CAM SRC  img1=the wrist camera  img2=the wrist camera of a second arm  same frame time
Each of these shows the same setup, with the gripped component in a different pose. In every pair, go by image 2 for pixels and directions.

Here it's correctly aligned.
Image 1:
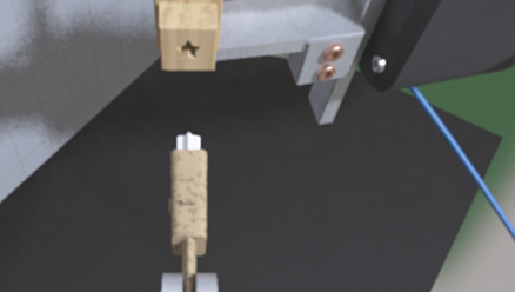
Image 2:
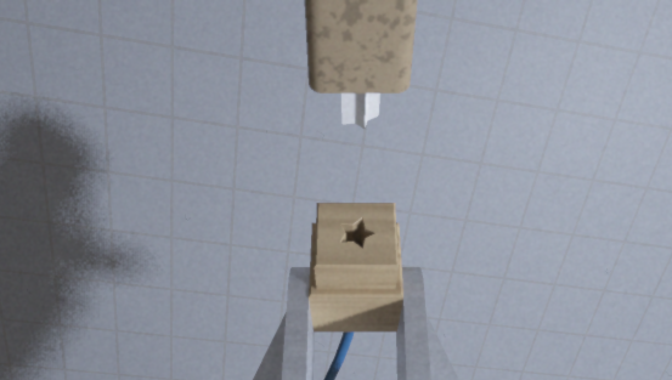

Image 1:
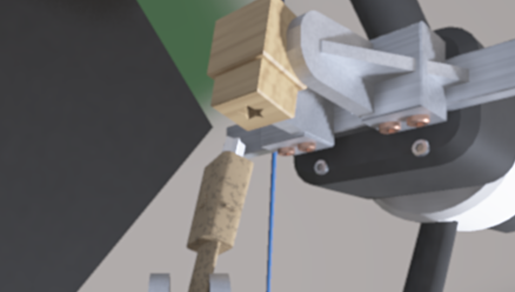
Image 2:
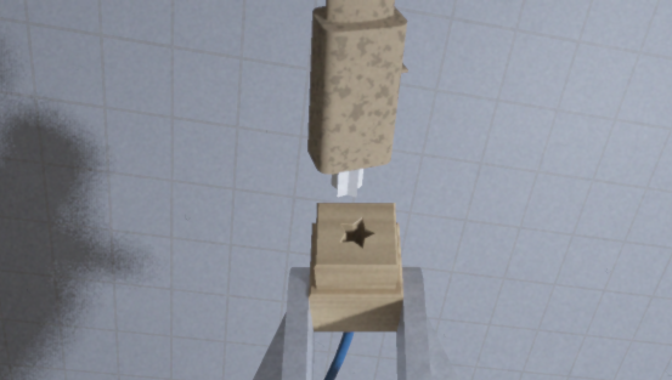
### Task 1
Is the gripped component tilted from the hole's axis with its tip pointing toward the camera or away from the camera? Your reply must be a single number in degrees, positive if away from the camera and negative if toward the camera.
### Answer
-10

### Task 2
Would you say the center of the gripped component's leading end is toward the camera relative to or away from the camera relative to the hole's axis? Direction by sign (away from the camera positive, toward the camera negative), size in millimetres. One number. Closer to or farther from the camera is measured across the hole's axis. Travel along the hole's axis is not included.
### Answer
3

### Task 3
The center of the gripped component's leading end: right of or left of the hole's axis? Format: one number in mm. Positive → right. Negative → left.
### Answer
-2

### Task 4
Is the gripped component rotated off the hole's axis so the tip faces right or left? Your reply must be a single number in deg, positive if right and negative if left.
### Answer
-4
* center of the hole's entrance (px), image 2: (356, 232)

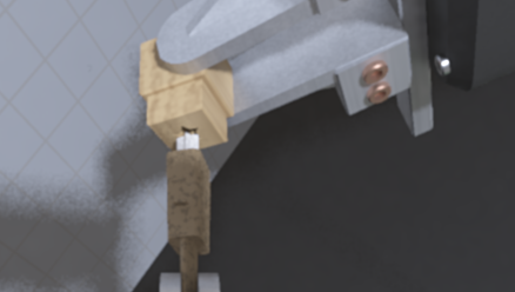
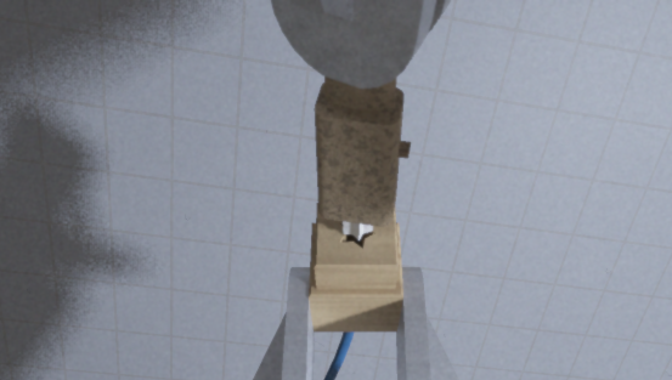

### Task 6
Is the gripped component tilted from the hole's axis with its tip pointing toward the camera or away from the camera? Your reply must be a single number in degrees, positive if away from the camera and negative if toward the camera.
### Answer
0

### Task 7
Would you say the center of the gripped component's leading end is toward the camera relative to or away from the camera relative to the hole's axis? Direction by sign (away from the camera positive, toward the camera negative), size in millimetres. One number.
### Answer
0

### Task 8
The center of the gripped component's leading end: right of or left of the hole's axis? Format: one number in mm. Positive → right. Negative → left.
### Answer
0

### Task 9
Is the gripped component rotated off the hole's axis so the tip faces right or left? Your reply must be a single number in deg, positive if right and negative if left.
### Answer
0
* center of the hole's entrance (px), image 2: (356, 232)

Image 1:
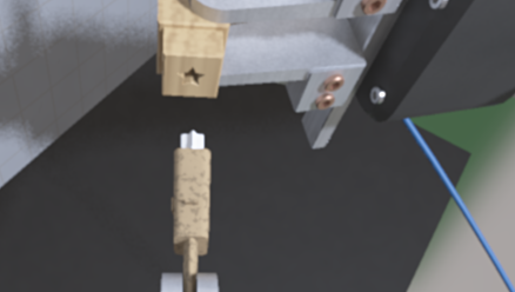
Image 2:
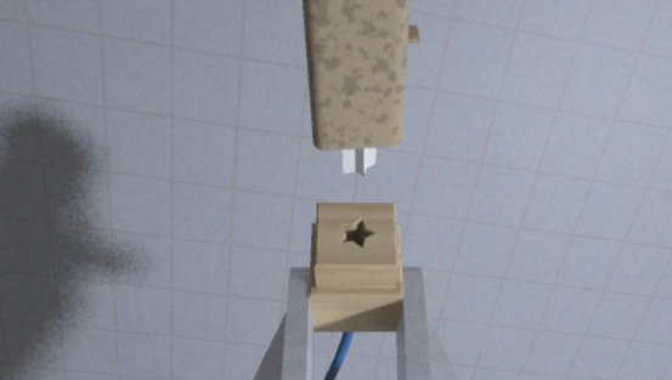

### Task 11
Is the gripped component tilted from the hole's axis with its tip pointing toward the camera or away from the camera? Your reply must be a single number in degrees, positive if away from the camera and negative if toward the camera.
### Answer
-1

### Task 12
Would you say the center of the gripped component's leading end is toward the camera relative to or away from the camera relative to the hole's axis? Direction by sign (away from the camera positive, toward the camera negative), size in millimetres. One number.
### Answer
0

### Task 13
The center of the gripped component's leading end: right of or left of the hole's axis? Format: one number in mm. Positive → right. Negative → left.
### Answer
0

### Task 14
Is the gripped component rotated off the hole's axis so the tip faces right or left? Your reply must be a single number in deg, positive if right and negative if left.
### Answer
1
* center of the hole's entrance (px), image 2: (356, 232)
